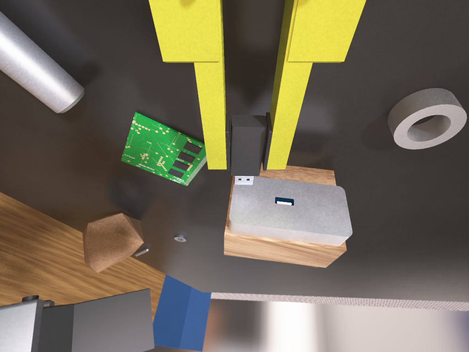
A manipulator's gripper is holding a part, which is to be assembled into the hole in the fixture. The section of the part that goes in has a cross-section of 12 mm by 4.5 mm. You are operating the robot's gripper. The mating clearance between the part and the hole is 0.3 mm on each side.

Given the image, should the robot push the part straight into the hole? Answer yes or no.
No. Swing the part's back end 5° toward the viewer, pivoting on its tip. Turn it 6° clockwise, as seen from its back end. Shift the part 29 mm to the right and 1 mm toward the viewer. Then slide it straight in.

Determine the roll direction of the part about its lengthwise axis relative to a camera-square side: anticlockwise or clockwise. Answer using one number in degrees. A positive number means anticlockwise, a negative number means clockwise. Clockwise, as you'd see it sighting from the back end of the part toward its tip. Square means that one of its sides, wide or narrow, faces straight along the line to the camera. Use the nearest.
6
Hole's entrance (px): (284, 201)
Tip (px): (243, 182)
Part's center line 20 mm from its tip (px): (245, 161)
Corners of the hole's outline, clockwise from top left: (275, 196), (293, 199), (294, 205), (275, 203)
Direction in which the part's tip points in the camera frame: [-0.03, 0.66, 0.75]
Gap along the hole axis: 8 mm
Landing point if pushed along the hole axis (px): (242, 189)
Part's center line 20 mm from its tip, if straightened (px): (245, 163)
